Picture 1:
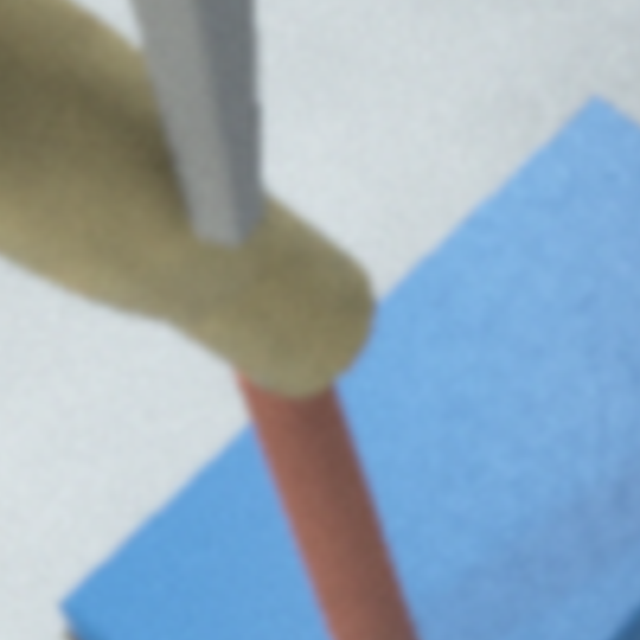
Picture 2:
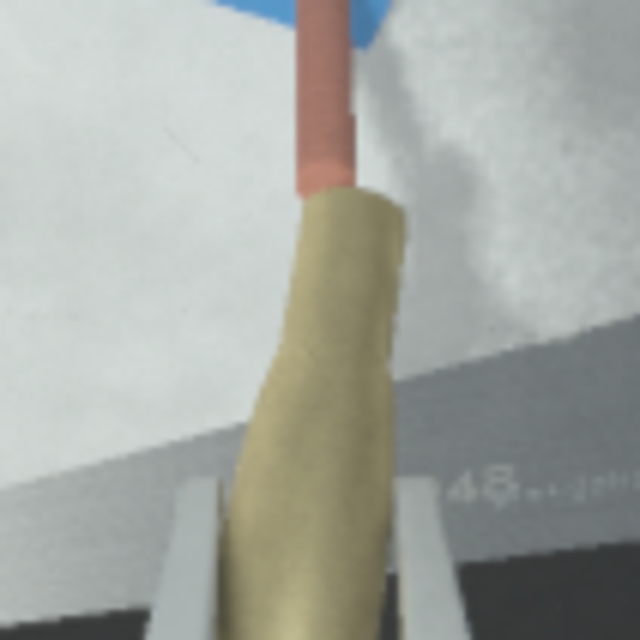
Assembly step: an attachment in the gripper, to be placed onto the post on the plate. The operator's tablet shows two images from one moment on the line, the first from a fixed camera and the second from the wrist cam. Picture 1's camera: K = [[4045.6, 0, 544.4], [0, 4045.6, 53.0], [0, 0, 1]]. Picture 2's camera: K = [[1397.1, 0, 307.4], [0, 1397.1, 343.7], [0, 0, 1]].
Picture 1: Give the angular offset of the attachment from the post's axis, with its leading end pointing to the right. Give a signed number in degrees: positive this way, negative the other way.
+18
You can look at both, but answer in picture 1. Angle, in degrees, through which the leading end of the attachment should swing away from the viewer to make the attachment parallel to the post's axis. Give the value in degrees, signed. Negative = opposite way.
-8
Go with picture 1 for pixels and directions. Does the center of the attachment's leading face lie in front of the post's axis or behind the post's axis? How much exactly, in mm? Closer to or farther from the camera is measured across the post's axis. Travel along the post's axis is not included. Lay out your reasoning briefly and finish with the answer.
Picture 1: leading end at (304, 319), post at (277, 356)
Picture 2: leading end at (355, 215), post at (326, 184)
Let g be the gap along the axis, d the offset away from picture 1's camera, and s the offset to the right in picture 1
s ≈ 3.3 mm
In picture 1 it looks 2.3 mm out along the axis: 0.55 g + 0.84 d - 0.01 s = 2.3
In picture 2 it looks 4.1 mm out along the axis: 0.63 g - 0.59 d - 0.5 s = 4.1
Solving: g = 7.3 mm, d = -2.0 mm
Answer: In front, 2.0 mm
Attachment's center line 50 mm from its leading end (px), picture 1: (33, 126)
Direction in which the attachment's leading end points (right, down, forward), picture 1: [0.37, 0.35, 0.86]
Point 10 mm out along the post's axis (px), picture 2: (326, 233)
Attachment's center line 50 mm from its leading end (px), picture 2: (300, 577)
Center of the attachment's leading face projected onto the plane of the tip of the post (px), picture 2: (354, 181)
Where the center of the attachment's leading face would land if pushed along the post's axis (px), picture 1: (318, 362)
